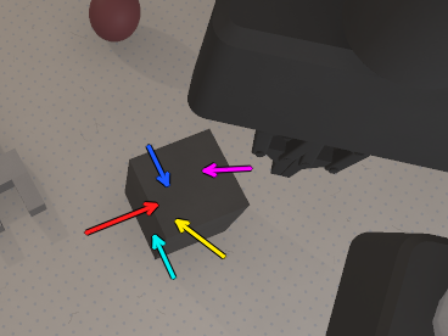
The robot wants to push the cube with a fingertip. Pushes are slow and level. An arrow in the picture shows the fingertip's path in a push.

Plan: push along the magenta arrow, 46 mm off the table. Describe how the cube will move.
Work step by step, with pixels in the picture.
The push goes from [250, 168] to [204, 170].
In the picture, it goes mostly left.
The center of mass is at [180, 198]. Projected to the push's height, it's at [183, 191].
The push's line passes above the center of mass.
Pushing left, above the center of mass, turns it counterclockwise.
Answer: It slides, and turns counterclockwise by about 30° (seen from above).
